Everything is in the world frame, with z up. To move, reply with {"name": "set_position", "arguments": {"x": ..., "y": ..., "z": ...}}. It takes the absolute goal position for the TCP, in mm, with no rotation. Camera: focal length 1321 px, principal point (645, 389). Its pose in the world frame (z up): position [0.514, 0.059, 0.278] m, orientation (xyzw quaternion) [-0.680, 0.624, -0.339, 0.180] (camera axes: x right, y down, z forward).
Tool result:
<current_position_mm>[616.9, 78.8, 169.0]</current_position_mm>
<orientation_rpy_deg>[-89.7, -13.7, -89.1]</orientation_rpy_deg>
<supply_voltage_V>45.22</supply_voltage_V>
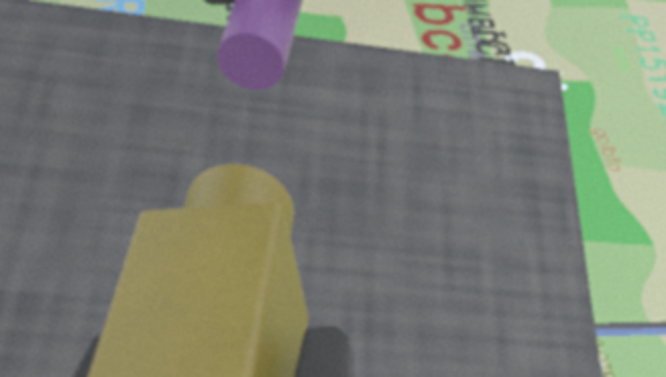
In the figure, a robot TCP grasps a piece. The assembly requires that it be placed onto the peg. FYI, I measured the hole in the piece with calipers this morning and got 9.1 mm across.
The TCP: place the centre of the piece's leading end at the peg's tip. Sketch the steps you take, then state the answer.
Now at [616.9, 78.8, 169.0]
Move by [21.3, 3.0, 6.0]
x: 616.9 + 21.3 = 638.2
y: 78.8 + 3.0 = 81.8
z: 169.0 + 6.0 = 175.0
Answer: {"name": "set_position", "arguments": {"x": 638.2, "y": 81.8, "z": 175.0}}
